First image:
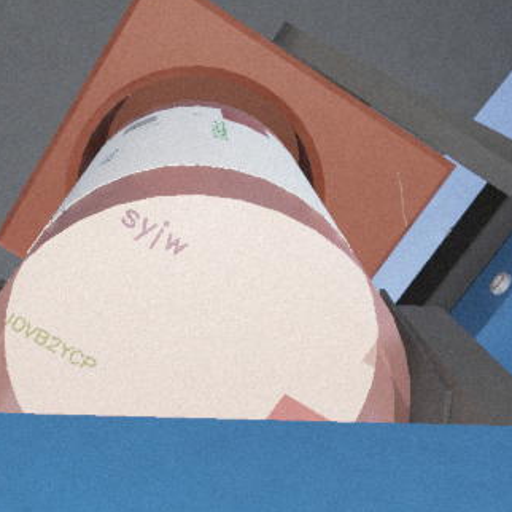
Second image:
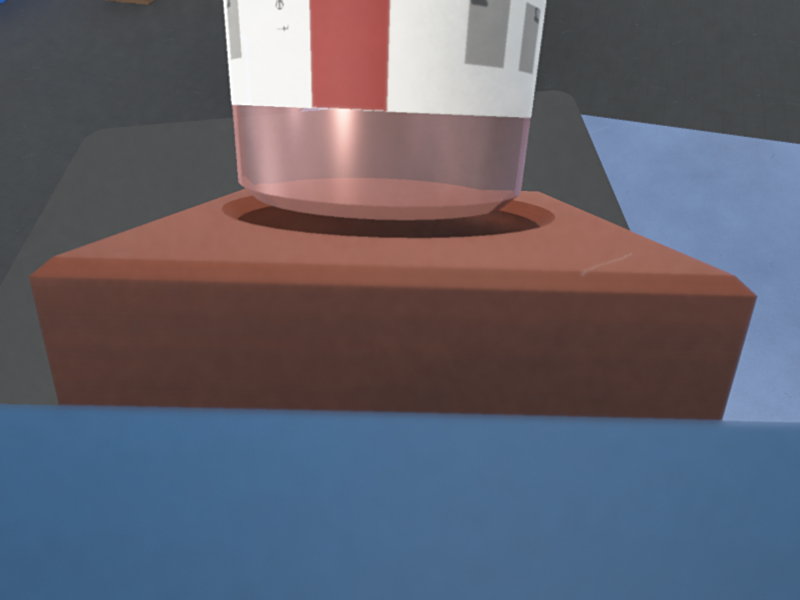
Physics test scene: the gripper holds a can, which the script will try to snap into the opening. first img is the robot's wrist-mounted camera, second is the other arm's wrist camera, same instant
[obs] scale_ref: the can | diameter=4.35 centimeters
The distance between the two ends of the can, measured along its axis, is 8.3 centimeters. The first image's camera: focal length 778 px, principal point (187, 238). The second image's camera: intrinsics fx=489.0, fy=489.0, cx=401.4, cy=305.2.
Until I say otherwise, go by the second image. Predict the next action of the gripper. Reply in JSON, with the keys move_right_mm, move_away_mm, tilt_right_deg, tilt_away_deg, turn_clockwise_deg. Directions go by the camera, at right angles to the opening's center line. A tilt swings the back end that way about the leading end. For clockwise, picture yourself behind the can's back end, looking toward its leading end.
{"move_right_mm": 1.4, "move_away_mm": 0.9, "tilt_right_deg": -1, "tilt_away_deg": 2, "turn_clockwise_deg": 0}
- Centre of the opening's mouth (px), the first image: (193, 199)
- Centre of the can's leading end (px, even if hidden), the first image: (193, 209)
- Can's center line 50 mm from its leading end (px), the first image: (191, 299)
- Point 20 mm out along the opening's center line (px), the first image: (188, 224)
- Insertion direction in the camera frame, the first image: [0.05, -0.27, 0.96]
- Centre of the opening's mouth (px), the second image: (390, 205)
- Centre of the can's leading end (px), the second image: (381, 194)
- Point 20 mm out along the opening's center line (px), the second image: (392, 71)
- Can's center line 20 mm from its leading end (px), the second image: (385, 55)
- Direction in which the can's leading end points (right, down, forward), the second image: [-0.04, 0.93, 0.37]
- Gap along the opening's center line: 1.9 mm
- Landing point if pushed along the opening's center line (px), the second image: (381, 206)
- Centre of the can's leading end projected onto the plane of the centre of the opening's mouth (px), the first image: (194, 207)
